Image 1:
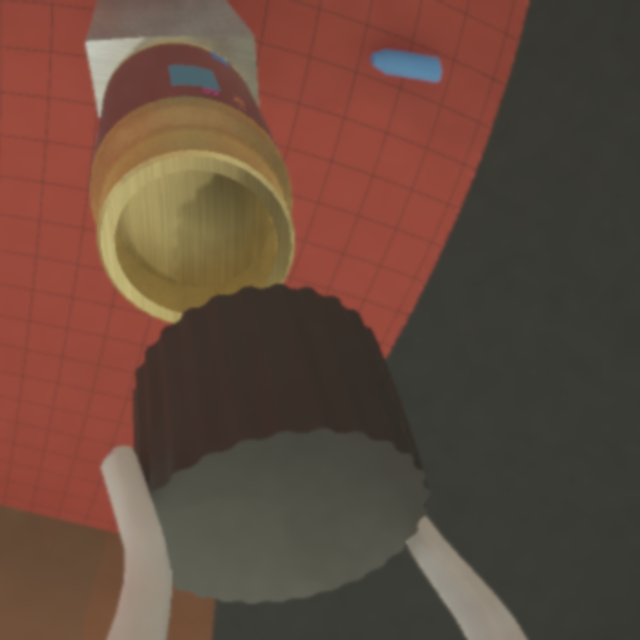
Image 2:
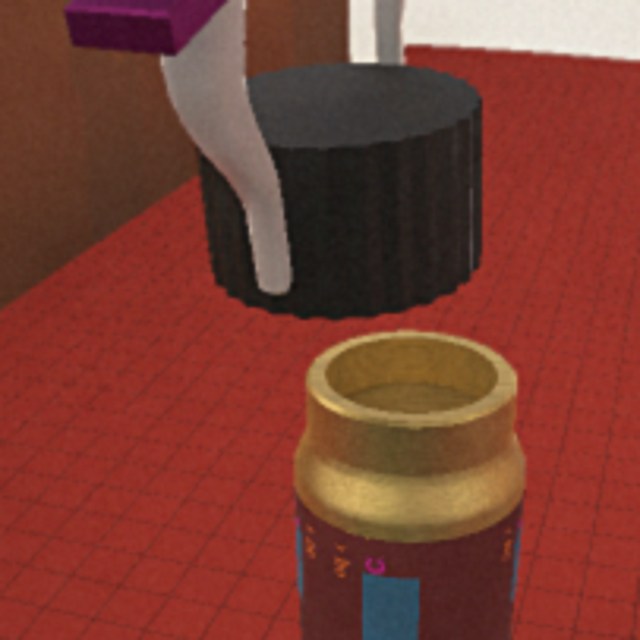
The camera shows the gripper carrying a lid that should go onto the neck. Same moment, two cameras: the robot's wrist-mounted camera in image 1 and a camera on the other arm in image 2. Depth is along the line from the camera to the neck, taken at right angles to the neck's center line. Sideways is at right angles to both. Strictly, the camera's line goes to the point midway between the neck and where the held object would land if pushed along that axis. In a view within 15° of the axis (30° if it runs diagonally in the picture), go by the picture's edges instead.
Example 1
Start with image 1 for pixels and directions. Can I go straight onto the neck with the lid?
No. Swing the lid's tail end 5.2° left and 3.0° towards the camera, pivoting on its leading end. Move the lid 10.6 mm left and 14.9 mm towards the camera. Then slide it straight on.

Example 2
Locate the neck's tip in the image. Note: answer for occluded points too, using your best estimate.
(196, 247)

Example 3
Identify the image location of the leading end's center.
(260, 392)

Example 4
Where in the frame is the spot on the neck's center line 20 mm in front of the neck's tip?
(200, 299)

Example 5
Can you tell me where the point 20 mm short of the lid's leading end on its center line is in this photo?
(275, 476)

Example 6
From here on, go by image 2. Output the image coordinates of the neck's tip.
(411, 372)

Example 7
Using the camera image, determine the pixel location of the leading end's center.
(346, 255)

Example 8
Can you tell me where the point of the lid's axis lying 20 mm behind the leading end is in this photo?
(340, 159)

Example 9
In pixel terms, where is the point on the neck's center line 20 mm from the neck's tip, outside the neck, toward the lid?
(413, 287)

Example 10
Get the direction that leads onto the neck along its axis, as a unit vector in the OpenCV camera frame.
[0.01, 0.87, 0.48]

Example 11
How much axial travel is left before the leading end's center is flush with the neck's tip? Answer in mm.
31.5 mm

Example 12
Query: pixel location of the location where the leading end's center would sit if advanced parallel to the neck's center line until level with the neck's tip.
(347, 398)

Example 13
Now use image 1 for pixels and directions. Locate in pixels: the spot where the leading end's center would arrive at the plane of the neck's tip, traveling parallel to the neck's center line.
(248, 298)
